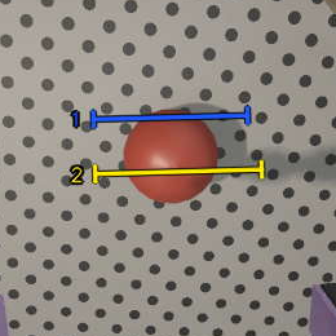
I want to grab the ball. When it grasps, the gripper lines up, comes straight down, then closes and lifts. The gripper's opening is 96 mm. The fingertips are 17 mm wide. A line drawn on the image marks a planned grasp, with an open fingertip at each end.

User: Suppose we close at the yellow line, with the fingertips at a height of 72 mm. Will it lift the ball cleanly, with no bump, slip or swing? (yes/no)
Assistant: no
